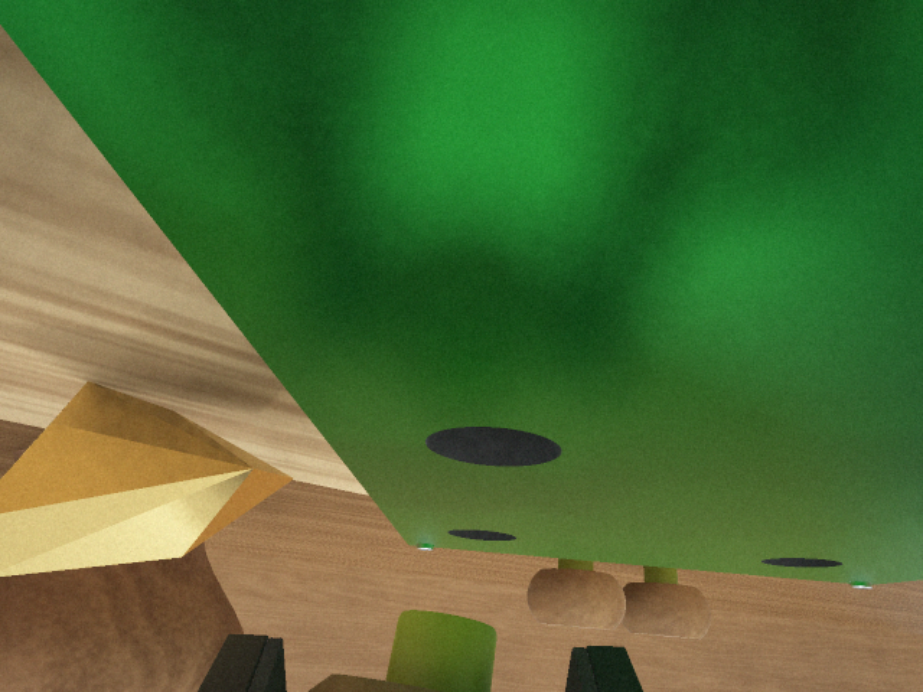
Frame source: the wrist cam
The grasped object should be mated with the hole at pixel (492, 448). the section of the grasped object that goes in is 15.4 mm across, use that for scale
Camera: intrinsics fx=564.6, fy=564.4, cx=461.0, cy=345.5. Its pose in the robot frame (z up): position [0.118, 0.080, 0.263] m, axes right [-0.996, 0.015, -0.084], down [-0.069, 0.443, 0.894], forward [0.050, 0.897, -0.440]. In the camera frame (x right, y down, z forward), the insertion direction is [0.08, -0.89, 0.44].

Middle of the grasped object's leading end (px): (448, 621)
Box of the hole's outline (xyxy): [425, 426, 561, 466]
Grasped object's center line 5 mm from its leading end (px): (442, 657)
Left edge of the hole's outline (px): (425, 443)
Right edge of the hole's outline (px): (560, 454)
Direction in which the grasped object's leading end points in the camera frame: [0.16, -0.82, 0.55]
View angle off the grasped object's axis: 82°
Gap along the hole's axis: 18.2 mm
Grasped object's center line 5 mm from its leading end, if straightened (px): (445, 658)
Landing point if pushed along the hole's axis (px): (458, 502)
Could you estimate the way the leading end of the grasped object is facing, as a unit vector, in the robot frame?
[-0.08, 0.14, -0.99]
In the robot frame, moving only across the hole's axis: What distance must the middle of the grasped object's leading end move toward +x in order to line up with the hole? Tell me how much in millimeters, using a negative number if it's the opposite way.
-4.6
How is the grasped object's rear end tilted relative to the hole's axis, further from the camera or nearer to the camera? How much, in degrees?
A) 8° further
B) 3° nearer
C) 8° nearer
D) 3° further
C
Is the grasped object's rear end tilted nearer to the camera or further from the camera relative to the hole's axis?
Nearer
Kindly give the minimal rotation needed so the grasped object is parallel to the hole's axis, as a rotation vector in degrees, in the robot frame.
[-8, -4, 0]
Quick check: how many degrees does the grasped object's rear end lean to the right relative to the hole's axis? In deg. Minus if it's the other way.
-4
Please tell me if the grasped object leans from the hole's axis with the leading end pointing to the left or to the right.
Right
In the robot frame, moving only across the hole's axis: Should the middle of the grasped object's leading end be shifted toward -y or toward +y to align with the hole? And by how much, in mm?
34.0 mm -y
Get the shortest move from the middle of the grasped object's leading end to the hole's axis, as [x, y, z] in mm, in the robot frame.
[-4.6, -34.0, 0.0]
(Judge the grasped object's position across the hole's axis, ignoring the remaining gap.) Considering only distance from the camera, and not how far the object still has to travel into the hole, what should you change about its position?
Move it closer to the camera
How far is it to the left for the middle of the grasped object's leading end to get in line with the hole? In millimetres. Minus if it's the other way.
-4.1
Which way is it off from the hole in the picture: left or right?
Left
